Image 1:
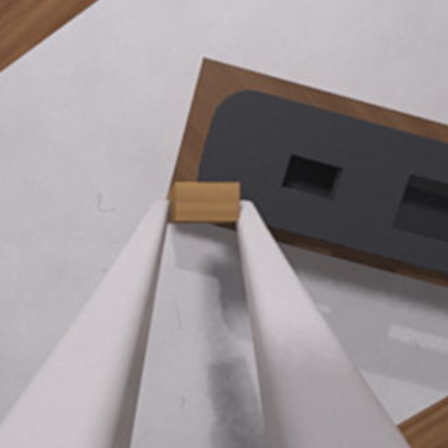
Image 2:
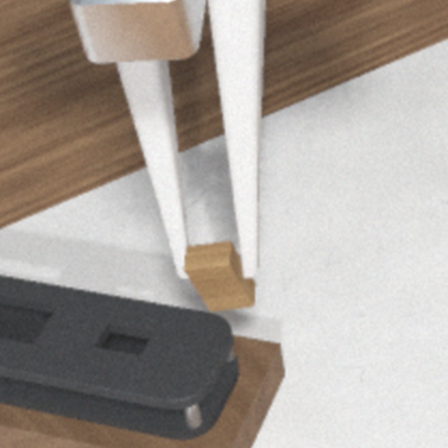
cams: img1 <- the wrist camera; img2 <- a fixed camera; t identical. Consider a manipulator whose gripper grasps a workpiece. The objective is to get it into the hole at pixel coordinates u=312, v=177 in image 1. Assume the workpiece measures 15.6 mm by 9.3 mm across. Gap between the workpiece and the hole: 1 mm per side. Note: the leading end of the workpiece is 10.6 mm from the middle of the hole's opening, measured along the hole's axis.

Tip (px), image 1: (192, 208)
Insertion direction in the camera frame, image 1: [0.01, -0.14, 0.99]
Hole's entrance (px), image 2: (123, 339)
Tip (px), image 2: (233, 297)
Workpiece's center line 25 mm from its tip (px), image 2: (209, 259)
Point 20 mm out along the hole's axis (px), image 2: (113, 298)
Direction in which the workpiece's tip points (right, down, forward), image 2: [0.24, 0.58, 0.78]
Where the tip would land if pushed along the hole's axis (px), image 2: (237, 319)
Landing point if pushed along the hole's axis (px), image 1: (193, 202)

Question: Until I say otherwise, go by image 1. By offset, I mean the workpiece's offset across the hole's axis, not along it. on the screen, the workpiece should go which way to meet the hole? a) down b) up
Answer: b

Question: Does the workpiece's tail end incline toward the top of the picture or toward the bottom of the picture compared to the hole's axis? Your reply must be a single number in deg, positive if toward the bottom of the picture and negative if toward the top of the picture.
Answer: -14

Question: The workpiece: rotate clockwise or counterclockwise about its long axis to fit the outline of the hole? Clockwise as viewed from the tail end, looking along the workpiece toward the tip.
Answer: Clockwise

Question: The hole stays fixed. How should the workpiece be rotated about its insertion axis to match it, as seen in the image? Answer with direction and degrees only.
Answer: clockwise 14 degrees

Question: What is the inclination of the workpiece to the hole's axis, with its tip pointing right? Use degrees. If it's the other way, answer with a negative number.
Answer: -9

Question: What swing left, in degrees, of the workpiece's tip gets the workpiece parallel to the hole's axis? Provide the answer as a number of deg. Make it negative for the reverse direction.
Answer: -9

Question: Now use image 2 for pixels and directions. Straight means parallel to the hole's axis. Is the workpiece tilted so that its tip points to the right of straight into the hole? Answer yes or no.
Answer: yes
